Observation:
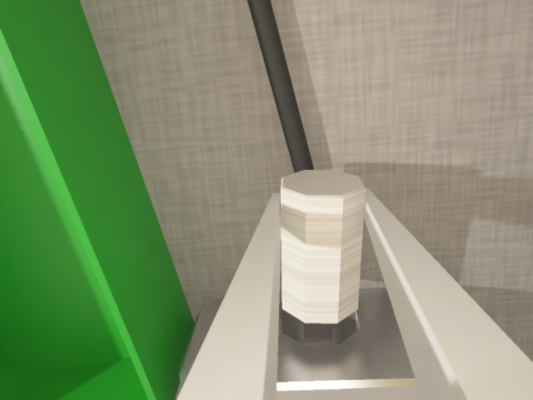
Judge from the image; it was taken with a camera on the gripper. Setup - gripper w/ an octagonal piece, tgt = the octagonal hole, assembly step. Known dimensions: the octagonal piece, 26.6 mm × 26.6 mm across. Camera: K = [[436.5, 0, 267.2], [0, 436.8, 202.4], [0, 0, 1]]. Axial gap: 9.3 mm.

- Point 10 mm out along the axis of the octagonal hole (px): (317, 297)
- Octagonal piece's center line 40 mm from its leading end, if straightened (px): (314, 199)
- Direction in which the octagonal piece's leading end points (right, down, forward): [0.02, 0.93, 0.38]
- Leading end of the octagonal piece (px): (318, 301)
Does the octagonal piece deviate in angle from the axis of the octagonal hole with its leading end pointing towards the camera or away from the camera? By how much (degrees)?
Away, 2°
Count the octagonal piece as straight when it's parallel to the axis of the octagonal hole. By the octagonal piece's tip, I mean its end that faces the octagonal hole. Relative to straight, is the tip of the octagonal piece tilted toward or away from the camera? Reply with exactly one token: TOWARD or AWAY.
AWAY
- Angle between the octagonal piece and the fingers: 91°
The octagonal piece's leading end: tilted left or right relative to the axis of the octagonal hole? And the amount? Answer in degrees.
Left, 3°
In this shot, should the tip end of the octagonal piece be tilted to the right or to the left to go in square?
It should be tilted to the right.
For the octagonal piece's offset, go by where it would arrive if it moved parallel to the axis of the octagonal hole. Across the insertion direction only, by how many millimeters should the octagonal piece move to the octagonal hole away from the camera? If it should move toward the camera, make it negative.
+2 mm
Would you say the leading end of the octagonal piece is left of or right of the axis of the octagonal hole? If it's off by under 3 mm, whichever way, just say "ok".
ok
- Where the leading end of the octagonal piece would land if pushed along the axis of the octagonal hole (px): (319, 323)
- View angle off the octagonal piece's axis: 55°
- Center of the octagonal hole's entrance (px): (319, 319)
